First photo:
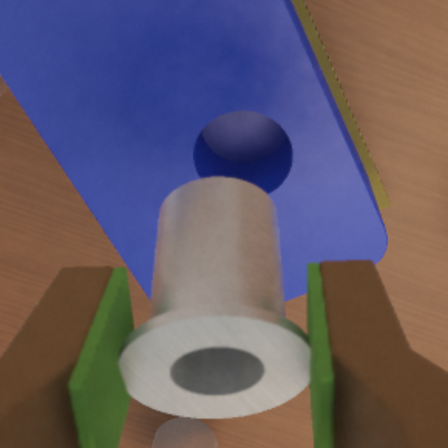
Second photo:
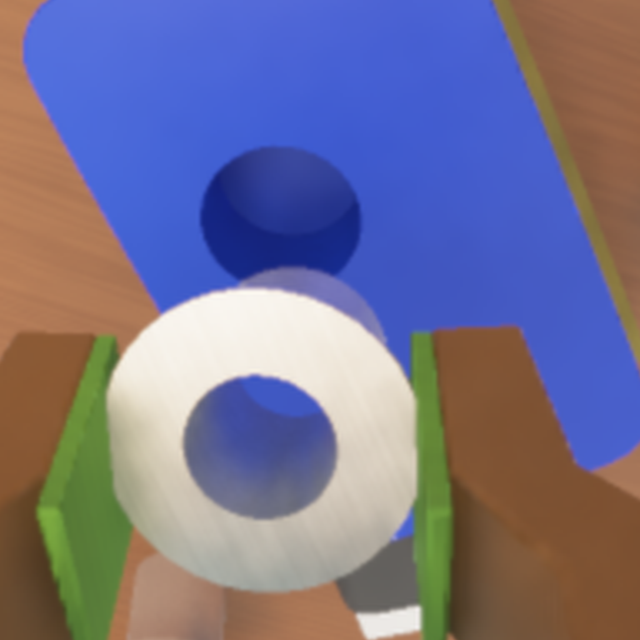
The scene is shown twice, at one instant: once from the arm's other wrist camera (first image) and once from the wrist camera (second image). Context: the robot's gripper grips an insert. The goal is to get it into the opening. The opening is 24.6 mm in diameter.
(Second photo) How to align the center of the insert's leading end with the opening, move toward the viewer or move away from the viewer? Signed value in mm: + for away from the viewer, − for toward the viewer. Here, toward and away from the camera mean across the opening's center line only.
-2.4
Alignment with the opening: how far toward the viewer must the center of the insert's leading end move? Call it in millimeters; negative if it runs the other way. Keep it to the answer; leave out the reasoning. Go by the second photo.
2.4
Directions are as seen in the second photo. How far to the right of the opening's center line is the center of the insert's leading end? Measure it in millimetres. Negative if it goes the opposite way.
4.7
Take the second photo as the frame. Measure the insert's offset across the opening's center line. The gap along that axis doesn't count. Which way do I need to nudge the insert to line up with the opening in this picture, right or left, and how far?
Left, 4.7 mm
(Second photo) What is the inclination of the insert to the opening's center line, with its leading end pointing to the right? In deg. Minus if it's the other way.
5
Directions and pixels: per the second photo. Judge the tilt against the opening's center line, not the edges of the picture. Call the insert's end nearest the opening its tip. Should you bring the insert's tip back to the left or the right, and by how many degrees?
The left, 5°
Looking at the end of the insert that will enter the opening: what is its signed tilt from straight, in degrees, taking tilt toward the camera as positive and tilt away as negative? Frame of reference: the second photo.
-16°
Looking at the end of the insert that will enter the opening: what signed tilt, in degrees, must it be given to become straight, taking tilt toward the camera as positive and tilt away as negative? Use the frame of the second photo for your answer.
16°
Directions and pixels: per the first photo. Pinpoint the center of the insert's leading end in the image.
(218, 219)
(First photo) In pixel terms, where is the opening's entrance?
(243, 156)
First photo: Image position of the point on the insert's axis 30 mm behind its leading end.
(217, 358)
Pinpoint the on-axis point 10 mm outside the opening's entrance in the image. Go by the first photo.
(242, 175)
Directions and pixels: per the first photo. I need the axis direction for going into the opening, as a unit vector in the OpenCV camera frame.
[-0.03, -0.42, 0.91]
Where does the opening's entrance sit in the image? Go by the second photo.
(280, 221)
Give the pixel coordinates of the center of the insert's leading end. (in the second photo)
(294, 359)
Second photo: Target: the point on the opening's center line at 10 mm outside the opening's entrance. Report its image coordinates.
(275, 251)
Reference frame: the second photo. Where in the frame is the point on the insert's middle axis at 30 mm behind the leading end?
(262, 440)
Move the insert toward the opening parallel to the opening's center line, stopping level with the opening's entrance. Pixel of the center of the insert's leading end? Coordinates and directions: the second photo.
(308, 240)
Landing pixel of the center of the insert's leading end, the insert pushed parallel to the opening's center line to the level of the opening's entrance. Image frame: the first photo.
(225, 145)
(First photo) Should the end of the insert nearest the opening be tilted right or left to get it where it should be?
right
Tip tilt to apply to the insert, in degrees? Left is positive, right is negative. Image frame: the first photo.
-3°
